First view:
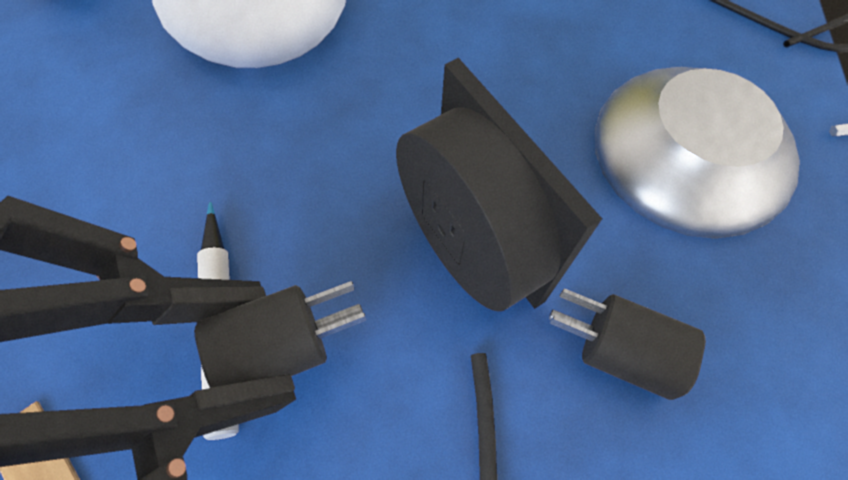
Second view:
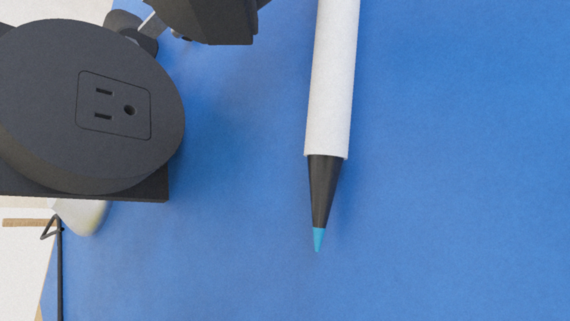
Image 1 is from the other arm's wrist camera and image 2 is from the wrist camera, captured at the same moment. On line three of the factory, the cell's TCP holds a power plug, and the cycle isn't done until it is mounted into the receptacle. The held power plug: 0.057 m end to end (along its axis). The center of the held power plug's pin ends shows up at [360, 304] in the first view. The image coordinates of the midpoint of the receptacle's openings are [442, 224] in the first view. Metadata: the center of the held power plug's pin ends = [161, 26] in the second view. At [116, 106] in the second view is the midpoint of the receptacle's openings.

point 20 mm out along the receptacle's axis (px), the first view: [400, 248]
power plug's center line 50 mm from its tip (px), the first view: [229, 355]
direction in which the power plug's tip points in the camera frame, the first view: [0.92, -0.34, 0.17]
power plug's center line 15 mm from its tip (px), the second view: [181, 6]
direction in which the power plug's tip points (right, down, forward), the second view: [-0.73, 0.18, 0.66]
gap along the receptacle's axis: 44.8 mm
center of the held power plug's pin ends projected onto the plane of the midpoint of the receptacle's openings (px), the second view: [118, 85]
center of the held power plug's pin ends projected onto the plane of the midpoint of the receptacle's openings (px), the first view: [458, 246]
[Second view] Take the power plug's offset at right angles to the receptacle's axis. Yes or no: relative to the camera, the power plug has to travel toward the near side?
Yes
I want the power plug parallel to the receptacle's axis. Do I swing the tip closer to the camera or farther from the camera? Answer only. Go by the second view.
closer
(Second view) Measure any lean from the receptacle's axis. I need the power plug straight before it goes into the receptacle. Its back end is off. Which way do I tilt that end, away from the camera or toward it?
Away from the camera.
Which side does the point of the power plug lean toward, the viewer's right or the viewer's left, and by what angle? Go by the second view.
The viewer's left, 5°
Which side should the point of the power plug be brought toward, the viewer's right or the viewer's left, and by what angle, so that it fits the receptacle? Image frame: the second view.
The viewer's right, 5°
